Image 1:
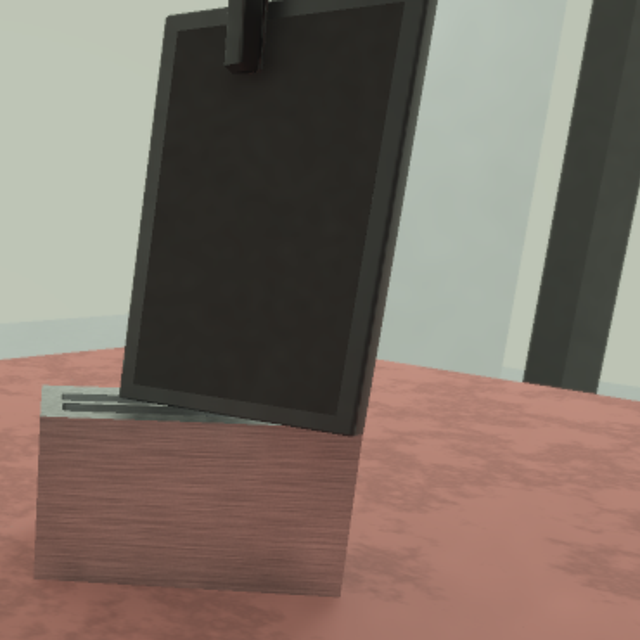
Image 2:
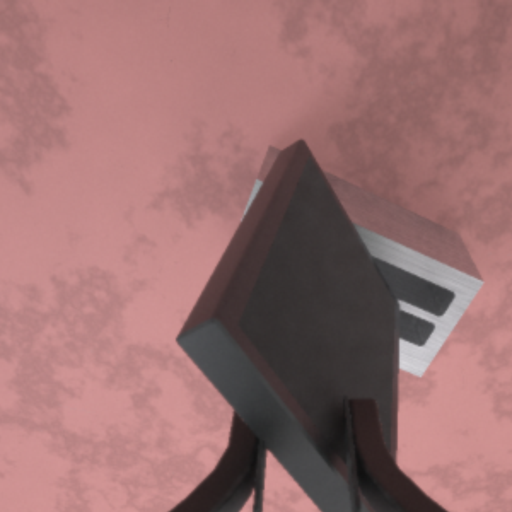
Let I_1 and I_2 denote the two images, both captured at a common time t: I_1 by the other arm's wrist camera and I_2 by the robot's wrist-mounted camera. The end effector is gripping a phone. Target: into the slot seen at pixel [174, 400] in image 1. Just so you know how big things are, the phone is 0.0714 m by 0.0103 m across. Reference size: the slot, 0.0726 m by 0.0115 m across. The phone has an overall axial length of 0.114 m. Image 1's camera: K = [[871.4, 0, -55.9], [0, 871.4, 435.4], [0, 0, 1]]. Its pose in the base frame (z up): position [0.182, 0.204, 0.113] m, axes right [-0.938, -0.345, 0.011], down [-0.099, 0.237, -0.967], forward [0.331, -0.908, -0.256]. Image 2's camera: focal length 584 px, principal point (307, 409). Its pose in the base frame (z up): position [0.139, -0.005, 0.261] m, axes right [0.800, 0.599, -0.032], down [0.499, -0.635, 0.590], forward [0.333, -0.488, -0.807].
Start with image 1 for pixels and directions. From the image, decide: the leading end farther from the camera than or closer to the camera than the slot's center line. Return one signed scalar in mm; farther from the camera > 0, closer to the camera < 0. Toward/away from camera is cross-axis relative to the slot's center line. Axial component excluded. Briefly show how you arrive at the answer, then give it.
Image 1: leading end at (231, 414), slot at (174, 400)
Image 2: leading end at (344, 235), slot at (348, 302)
Let g be the gap along the axis, d the offset away from image 1's camera, and s the offset to the right in image 1
s ≈ 17.1 mm
In image 1 it looks -3.0 mm out along the axis: 0.98 g + 0.21 d - 0.01 s = -3.0
In image 2 it looks -0.2 mm across the axis (right is positive): -0.63 d - 0.78 s = -0.2
Solving: g = 1.6 mm, d = -20.9 mm
Answer: -20.9
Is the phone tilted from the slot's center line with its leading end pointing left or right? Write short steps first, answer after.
Leading end at (231, 414)
50 mm back along its center line: (256, 242)
If it were straight, that would be at (248, 241)
The difference has a component of 9.0 px right
At about 3.73 px/mm, that's 9.0 / 3.73 = 2.4 mm
Its rear end leans asin(2.4 / 50) = 3° that way, so its leading end points left
Answer: Left
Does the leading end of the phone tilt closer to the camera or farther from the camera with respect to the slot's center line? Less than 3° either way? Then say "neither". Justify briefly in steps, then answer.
If it were straight, the phone would be seen about 77° from end-on
It's seen about 84° from end-on
Its rear end leans 84 - 77 = 7° farther from the camera, so its leading end points closer to the camera
Answer: Closer
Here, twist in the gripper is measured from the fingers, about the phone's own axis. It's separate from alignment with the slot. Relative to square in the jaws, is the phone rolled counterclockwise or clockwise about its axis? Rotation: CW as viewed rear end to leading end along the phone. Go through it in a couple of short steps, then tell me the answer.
Across its leading end, its midline runs from (126, 397) to (356, 435)
Square in the fingers, that would run from (168, 397) to (313, 437)
So it's rolled about 32° counterclockwise
Answer: Counterclockwise
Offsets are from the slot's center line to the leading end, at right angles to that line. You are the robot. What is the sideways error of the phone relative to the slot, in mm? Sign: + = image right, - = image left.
+17.1 mm
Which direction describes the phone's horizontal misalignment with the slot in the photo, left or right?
Right
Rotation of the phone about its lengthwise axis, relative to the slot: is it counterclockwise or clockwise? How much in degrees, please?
34° clockwise
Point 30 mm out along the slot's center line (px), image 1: (182, 307)
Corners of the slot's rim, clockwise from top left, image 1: (61, 393), (286, 401), (296, 409), (61, 400)
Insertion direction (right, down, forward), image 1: [-0.01, 0.97, 0.26]
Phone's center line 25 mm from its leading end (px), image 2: (337, 267)
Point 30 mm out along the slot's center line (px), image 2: (350, 340)
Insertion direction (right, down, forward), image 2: [0.03, -0.59, 0.81]
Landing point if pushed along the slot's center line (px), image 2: (343, 234)
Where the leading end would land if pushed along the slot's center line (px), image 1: (231, 419)
